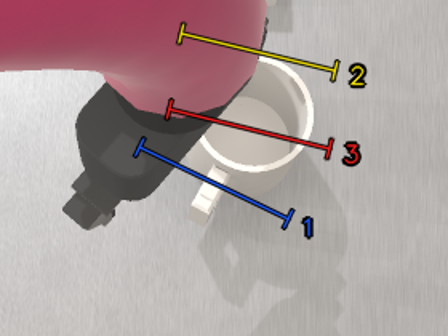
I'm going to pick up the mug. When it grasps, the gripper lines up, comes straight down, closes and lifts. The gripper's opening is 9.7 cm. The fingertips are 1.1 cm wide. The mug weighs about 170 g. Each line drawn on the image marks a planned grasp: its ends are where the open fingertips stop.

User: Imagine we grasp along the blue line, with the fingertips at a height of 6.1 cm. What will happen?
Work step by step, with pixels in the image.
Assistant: Open fingertips: (139, 147) and (288, 218)
Way in: clear.
The fingers overlap it by 0.5 cm from their tips.
Width at the pads: 1.1 cm
Once gripped, the pads press on it head-on.
Weight: about 170 g
Center of mass: (240, 140), 3.8 cm horizontally from the middle of where it's gripped
The pads can hold that.
Answer: It's held firmly, and lifts cleanly.
